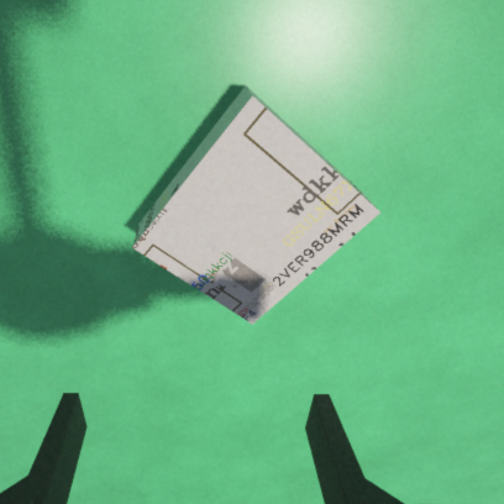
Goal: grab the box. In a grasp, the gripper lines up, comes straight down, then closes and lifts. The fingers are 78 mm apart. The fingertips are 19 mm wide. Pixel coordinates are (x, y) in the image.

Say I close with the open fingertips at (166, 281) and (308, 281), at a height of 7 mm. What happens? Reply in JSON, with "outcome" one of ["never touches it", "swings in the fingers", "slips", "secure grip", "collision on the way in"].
{"outcome": "slips"}
